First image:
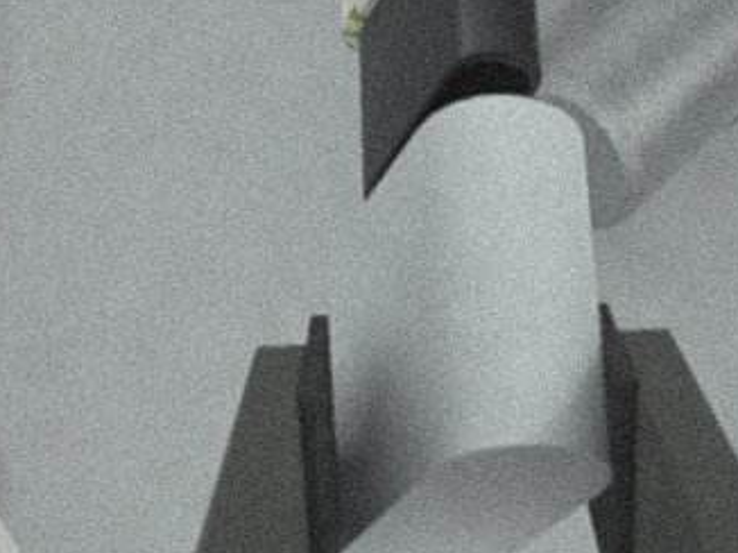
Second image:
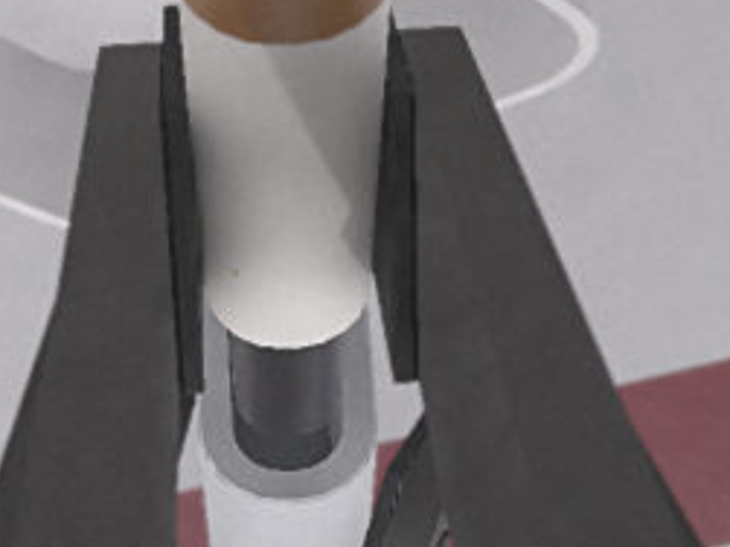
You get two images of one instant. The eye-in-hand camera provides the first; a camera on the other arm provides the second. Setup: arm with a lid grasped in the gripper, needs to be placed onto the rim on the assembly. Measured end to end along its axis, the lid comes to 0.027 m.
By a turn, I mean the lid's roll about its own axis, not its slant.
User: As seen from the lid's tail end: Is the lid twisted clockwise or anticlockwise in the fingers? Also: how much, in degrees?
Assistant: 25° clockwise
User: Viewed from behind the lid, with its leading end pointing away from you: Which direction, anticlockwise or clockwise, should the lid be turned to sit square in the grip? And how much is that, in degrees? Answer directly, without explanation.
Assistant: 25° anticlockwise
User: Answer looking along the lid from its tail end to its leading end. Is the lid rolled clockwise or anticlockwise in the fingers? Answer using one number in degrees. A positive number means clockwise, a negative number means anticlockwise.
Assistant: 25
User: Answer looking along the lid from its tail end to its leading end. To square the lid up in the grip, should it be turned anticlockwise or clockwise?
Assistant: Anticlockwise
